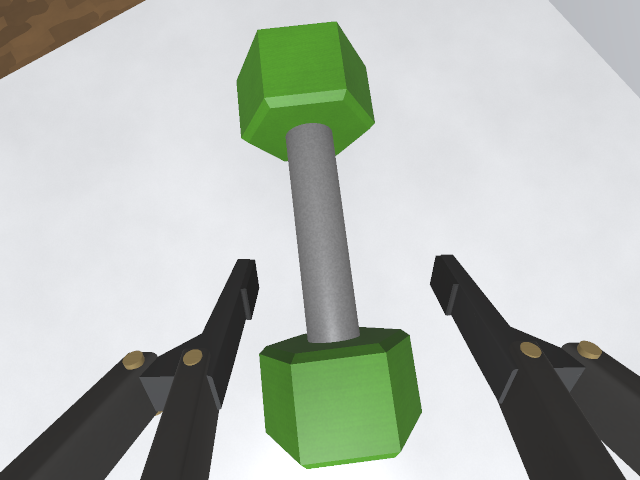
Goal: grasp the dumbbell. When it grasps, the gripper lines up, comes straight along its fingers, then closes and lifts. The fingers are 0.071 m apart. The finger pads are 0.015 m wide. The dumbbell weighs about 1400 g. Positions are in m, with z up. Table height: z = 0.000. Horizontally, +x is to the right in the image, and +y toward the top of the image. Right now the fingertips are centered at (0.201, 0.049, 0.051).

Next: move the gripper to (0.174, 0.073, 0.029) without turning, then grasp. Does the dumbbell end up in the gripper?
Yes.

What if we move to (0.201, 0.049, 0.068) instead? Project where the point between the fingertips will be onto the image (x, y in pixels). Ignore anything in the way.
(348, 268)

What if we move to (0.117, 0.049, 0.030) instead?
(165, 274)

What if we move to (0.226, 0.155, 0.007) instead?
(379, 101)
